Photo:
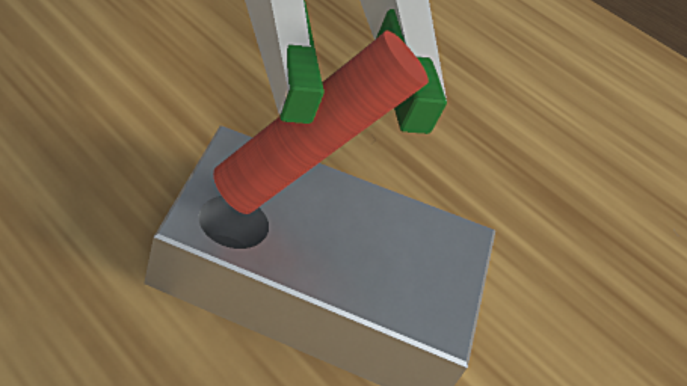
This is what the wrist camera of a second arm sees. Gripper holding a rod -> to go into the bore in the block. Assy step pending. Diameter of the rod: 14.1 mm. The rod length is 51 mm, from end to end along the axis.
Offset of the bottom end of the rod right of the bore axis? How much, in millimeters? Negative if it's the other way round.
-2.2
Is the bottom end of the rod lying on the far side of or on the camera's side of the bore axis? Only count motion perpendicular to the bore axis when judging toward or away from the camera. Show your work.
Lower end at (234, 189), bore at (233, 221)
Gap along the axis ≈ 6.1 mm
Pushed straight in, it lands at (229, 206)
Its miss has a component of 13.4 px away from the camera
Scale that way ≈ 2.9 px/mm
Offset = 13.4 / 2.9 = 4.6 mm
Answer: far side
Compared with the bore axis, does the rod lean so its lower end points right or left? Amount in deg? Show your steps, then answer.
Lower end at (234, 189)
50 mm back along its center line: (401, 60)
If it were straight, that would be at (284, 18)
The difference has a component of 128.6 px right
At about 4.92 px/mm, that's 128.6 / 4.92 = 26.1 mm
Its back end leans asin(26.1 / 50) = 31° that way, so its lower end points left
Answer: left, 31°
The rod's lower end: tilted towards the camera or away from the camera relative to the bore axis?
towards
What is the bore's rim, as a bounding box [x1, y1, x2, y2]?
[198, 195, 268, 248]
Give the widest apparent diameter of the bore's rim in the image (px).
72 px
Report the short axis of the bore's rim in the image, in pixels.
51 px
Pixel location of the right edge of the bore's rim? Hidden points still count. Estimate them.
(268, 231)
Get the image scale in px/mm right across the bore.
4.1
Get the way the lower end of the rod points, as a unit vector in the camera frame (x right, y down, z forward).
[-0.64, 0.53, 0.55]
